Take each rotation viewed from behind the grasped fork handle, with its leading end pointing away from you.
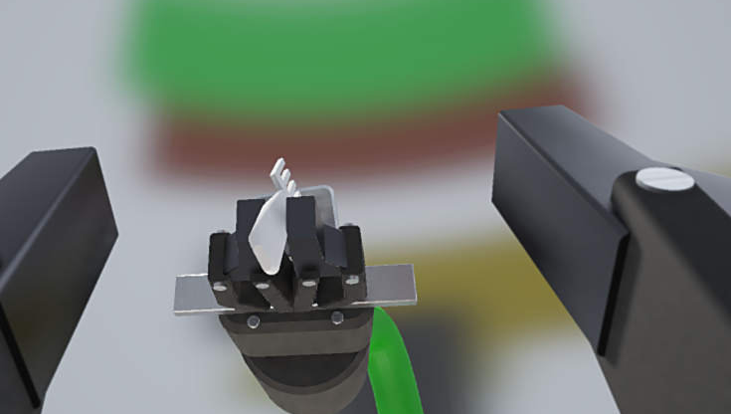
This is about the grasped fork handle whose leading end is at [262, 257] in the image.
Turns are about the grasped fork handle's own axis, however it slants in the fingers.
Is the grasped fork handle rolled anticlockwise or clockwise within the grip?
Clockwise
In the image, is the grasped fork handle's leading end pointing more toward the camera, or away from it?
Toward
